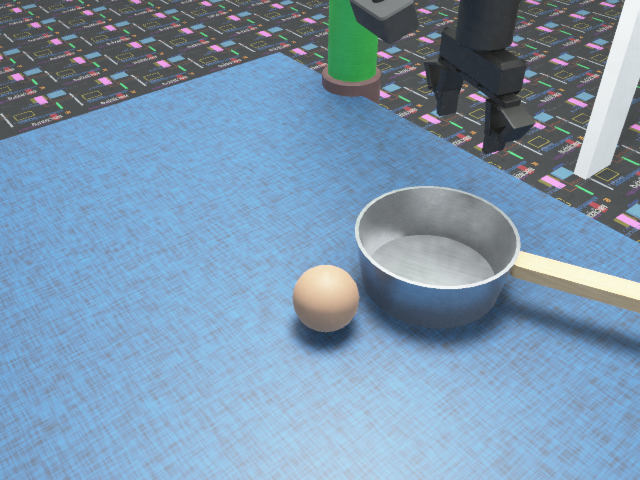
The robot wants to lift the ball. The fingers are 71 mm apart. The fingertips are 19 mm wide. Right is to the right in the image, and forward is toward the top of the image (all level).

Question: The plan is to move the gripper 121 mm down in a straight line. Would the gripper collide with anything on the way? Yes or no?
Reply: Yes
